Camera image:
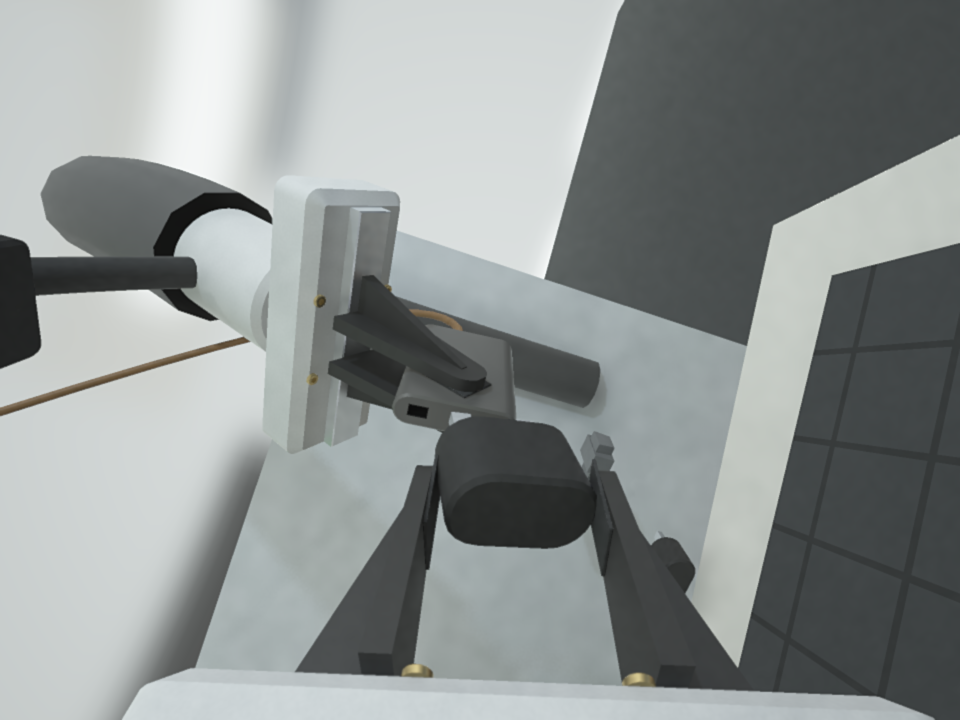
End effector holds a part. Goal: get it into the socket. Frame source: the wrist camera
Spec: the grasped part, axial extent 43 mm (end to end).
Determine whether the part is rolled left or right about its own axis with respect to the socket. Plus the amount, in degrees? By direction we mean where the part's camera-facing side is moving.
1° right

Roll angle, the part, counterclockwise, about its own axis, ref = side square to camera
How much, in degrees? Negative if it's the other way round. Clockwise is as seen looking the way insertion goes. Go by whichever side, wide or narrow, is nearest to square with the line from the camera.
-30

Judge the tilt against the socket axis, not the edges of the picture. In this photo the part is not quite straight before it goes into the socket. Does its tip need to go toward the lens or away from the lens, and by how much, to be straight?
Away from the lens, 2°

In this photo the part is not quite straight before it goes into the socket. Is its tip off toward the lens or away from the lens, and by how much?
Toward the lens, 2°

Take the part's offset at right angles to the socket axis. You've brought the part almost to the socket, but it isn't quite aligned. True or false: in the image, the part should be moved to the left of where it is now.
True

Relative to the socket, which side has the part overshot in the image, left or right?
Right

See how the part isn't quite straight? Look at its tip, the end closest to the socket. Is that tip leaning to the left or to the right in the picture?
Left

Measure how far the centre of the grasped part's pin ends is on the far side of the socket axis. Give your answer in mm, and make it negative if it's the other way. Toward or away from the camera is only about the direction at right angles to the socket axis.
-2.1

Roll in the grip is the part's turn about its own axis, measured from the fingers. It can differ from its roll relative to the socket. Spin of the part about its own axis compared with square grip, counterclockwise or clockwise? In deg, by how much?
14° clockwise

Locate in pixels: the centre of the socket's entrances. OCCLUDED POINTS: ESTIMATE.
[449, 418]

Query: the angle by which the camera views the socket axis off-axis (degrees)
32

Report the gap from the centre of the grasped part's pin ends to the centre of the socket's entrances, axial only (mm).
3.0

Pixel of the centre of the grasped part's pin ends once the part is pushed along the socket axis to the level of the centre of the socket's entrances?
[491, 416]

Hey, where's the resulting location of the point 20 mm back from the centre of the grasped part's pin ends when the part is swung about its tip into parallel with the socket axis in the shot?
[491, 457]
